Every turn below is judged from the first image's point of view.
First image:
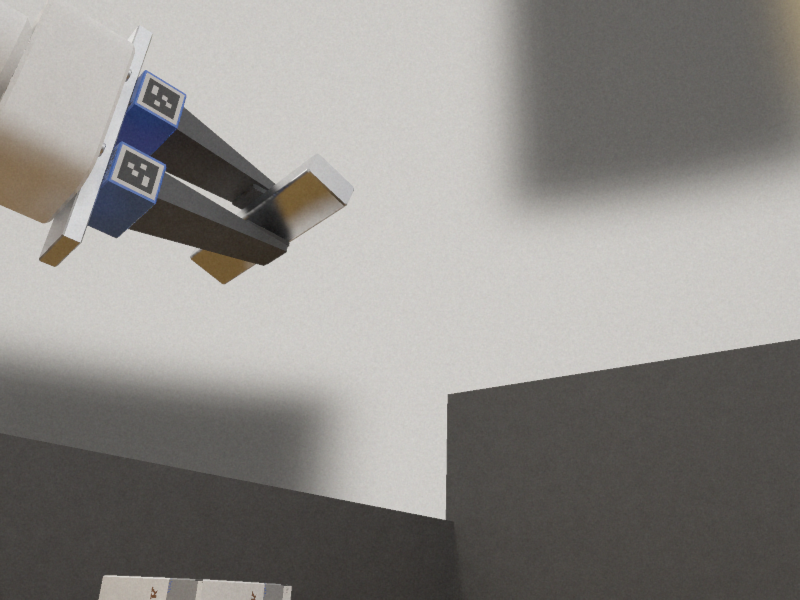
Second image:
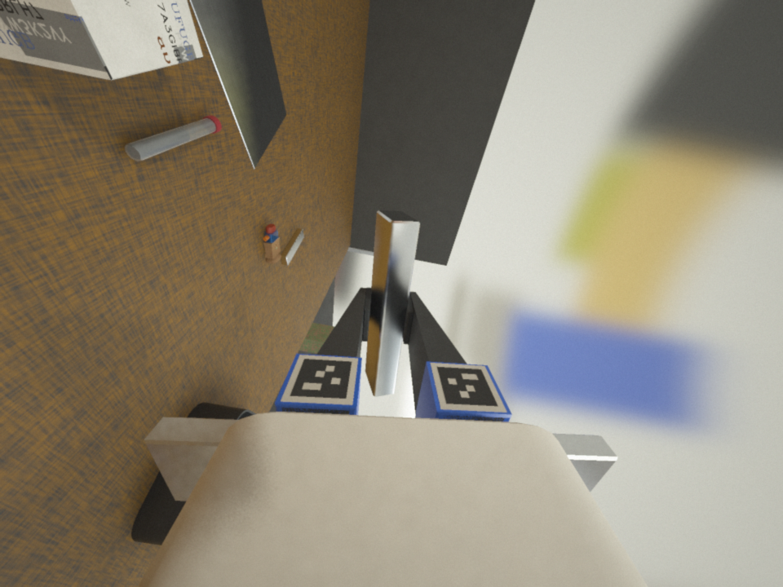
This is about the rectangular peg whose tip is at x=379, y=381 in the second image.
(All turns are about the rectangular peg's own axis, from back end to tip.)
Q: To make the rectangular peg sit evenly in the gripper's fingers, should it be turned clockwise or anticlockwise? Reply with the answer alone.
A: anticlockwise
